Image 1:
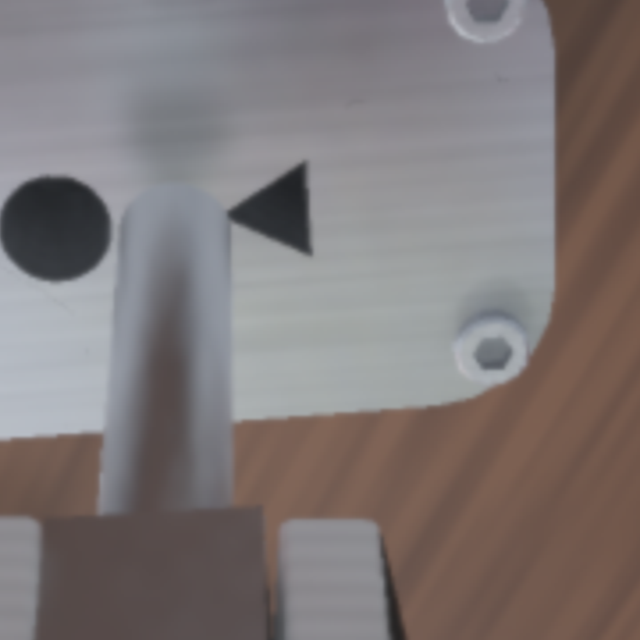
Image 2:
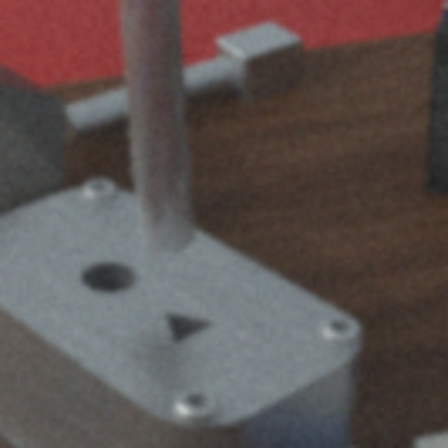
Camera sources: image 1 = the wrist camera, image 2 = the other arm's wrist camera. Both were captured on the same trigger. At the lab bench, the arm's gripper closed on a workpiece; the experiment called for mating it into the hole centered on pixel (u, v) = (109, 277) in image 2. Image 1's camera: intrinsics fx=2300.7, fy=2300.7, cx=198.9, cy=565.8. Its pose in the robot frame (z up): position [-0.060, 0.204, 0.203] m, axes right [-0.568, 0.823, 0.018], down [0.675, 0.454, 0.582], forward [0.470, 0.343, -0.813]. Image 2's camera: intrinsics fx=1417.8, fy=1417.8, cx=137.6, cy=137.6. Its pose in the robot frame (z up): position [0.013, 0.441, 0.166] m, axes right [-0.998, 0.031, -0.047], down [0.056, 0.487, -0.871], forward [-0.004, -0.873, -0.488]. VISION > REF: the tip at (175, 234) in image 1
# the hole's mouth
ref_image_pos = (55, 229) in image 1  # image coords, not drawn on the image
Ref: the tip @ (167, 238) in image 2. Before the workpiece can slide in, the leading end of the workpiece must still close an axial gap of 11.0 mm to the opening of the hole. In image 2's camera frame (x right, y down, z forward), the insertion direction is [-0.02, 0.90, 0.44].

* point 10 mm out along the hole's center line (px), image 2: (110, 224)

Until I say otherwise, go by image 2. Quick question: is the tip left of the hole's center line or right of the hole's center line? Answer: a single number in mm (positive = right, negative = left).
9.2

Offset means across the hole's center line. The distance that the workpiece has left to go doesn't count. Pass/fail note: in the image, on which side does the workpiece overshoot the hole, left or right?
Right
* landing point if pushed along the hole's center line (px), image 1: (175, 182)
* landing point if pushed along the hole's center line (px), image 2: (165, 296)
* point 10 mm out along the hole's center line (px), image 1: (49, 277)
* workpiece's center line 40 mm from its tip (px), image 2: (149, 7)

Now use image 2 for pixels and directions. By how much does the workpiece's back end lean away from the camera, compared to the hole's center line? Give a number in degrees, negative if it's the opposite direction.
-3

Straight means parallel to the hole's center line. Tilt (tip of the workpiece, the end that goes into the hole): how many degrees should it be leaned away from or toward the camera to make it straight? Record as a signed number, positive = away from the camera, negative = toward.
-3°

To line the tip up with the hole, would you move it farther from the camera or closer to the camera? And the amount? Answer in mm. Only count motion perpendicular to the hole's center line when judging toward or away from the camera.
farther, 5.6 mm

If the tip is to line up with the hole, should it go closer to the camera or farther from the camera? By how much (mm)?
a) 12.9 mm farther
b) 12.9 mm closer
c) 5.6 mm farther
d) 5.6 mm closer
c

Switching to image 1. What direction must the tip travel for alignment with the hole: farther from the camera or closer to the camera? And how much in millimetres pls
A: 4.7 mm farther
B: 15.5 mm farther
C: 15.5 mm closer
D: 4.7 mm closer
A
